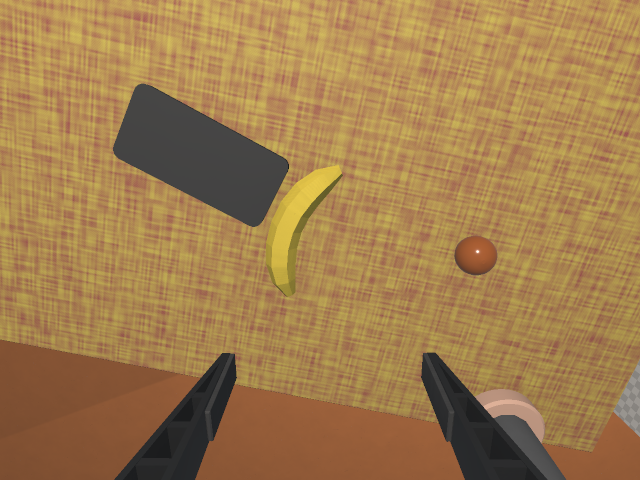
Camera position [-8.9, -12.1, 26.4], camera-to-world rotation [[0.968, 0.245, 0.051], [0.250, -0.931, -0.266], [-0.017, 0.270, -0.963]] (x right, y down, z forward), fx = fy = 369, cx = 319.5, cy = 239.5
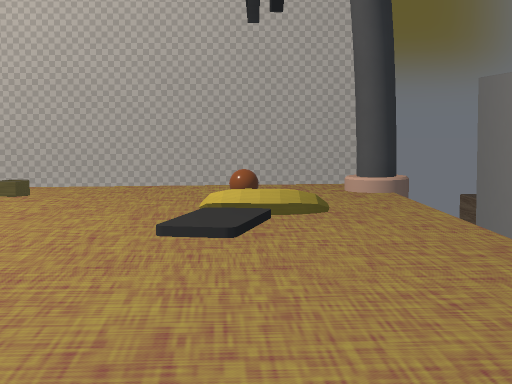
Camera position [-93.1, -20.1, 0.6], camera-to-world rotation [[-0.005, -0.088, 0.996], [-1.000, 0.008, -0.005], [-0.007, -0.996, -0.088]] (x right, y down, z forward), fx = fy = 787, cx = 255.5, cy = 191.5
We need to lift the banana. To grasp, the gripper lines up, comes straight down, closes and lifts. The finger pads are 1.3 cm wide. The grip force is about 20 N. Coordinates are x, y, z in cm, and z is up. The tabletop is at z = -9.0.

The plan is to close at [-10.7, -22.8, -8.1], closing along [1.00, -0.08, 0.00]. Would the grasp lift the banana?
Yes

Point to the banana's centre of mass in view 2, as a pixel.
[261, 202]
